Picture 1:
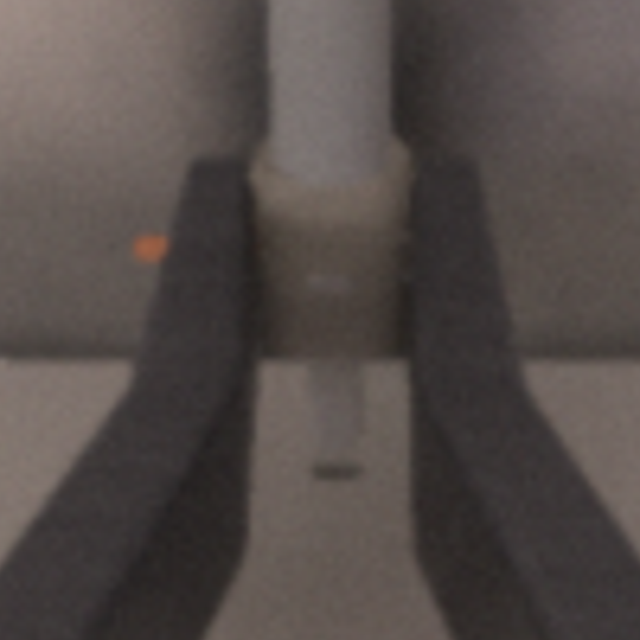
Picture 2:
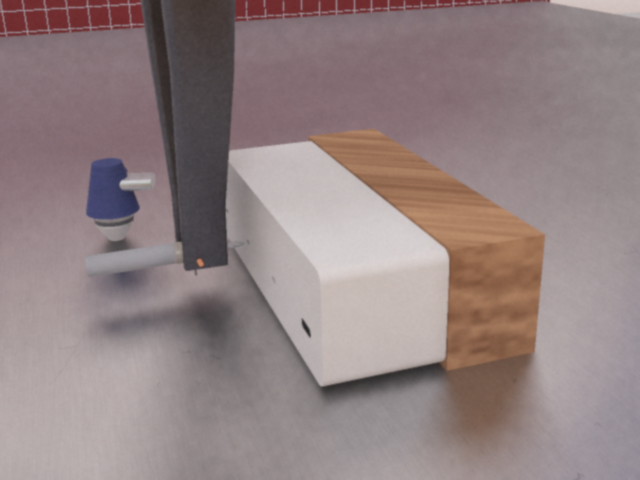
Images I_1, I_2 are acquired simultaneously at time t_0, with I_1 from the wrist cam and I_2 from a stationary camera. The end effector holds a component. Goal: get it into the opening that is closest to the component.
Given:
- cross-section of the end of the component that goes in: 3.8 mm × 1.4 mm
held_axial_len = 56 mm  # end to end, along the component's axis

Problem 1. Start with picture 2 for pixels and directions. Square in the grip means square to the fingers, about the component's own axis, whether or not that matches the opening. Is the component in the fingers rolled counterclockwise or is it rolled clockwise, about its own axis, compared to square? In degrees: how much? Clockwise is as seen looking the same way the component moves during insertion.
Unclear from this view: probably between 10° clockwise and 21° counterclockwise. I'd look again from closer, or from another side.
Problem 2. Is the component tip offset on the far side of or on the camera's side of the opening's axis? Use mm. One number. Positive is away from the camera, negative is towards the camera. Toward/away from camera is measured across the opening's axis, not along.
0.0
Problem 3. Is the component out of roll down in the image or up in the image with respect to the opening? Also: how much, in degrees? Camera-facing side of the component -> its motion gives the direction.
Unclear from this view: probably between 17° up and 14° down. A closer look or another angle would help.
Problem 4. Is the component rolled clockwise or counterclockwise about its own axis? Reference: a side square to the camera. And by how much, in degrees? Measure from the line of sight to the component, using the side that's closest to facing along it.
Can't tell exactly from this view: somewhere between 33° clockwise and 12° counterclockwise. I'd look again from closer, or from another side.
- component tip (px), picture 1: [335, 453]
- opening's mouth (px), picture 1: [335, 471]
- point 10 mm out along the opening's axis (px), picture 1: [334, 364]
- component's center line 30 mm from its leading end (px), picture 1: [331, 96]
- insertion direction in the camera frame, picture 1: [0.00, 0.79, 0.61]
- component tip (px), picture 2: [243, 242]
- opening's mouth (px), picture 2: [248, 242]
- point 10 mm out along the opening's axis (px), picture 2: [221, 246]
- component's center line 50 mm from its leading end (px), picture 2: [103, 264]
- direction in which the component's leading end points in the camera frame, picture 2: [0.95, -0.15, 0.29]
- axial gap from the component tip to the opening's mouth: 1.7 mm
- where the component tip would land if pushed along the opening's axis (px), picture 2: [248, 242]
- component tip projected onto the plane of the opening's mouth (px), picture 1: [335, 470]
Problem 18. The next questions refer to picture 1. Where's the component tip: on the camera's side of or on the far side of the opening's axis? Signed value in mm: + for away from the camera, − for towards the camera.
0.0
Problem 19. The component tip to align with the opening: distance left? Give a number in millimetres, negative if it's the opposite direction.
0.0
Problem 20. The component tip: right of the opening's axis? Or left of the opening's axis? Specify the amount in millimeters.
0.0 mm
